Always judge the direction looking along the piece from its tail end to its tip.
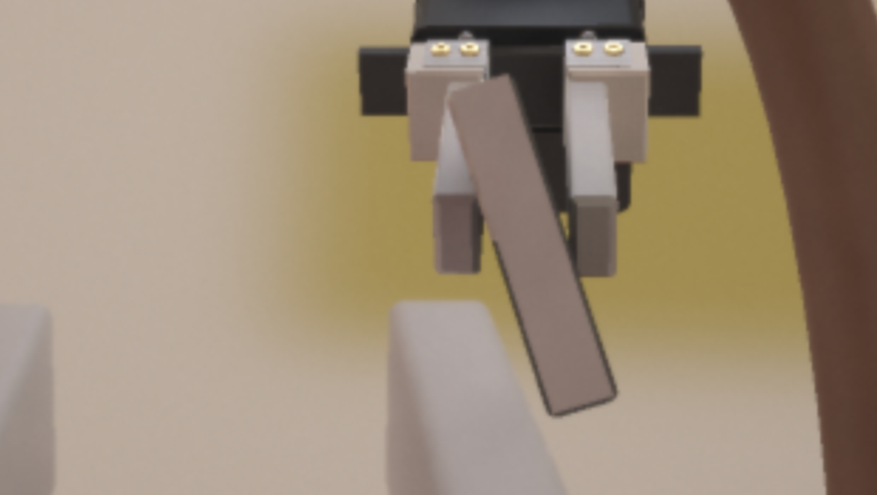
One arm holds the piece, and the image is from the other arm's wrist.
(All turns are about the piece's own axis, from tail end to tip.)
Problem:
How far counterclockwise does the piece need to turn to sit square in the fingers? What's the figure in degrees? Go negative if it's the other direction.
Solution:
18

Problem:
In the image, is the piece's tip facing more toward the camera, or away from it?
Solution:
Toward

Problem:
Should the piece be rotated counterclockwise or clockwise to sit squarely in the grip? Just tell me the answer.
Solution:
Counterclockwise
